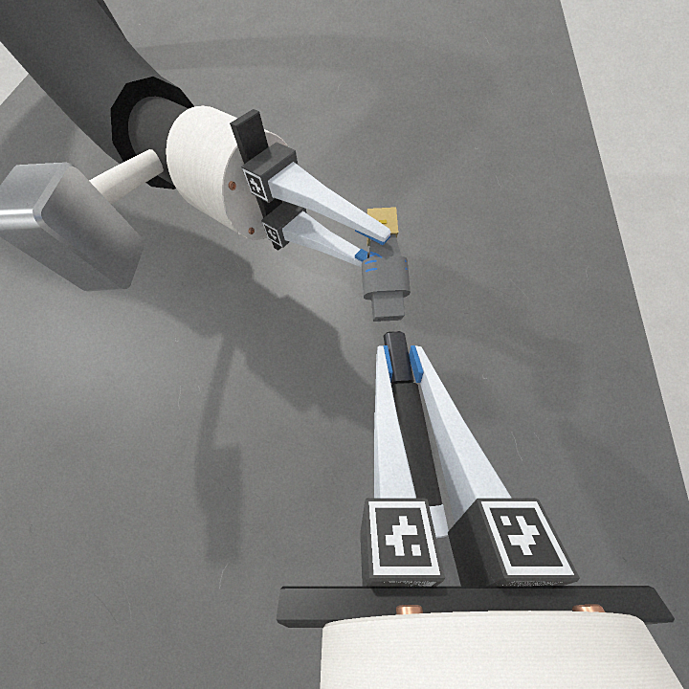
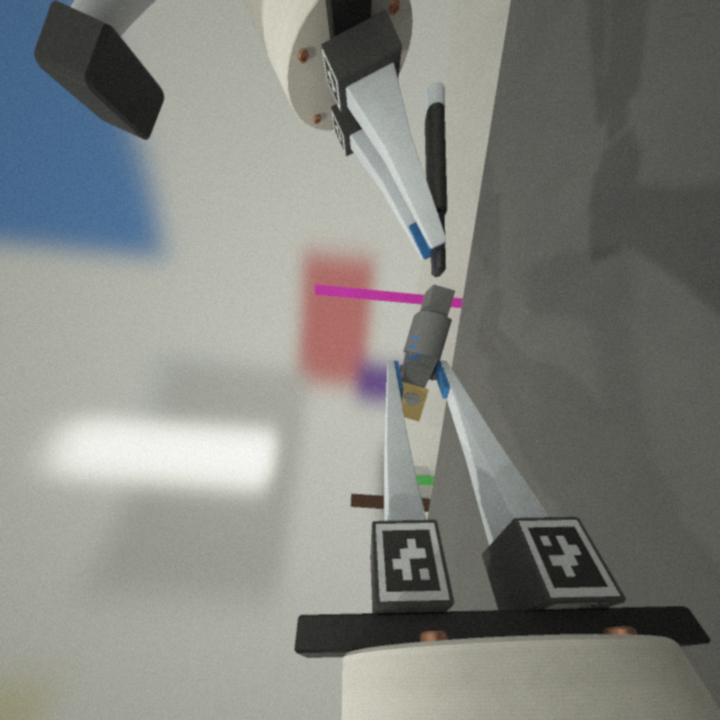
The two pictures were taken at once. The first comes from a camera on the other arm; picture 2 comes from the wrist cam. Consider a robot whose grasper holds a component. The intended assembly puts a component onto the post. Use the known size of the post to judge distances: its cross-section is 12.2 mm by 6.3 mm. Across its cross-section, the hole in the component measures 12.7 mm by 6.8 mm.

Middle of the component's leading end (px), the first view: [388, 318]
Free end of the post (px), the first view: [393, 332]
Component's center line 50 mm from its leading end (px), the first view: [382, 238]
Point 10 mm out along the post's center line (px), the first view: [390, 317]
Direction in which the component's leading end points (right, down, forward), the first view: [0.05, 0.99, -0.14]
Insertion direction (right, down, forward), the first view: [0.08, 0.90, -0.43]
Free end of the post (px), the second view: [438, 274]
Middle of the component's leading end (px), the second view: [439, 291]
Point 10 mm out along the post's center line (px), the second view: [439, 293]
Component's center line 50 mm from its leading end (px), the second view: [411, 384]
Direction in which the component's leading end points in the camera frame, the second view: [0.28, -0.96, -0.01]
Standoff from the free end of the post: 9.3 mm
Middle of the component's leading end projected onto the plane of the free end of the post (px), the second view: [439, 273]
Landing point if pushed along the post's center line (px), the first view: [390, 332]
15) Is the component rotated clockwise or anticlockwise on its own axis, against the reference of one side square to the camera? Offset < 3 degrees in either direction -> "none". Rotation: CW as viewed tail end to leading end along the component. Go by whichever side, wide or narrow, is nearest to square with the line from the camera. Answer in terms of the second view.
Clockwise
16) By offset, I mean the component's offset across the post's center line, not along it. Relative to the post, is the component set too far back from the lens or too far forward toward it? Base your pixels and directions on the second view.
Too far forward toward the lens, 1.5 mm.
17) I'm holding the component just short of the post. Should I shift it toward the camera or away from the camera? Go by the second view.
I should shift it away from the camera.
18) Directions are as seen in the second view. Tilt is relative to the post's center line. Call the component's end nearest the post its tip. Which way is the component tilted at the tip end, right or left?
Right
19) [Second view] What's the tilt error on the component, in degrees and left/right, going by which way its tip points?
17° right
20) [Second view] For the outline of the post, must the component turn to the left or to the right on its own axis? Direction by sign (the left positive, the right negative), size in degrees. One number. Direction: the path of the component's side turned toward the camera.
+4
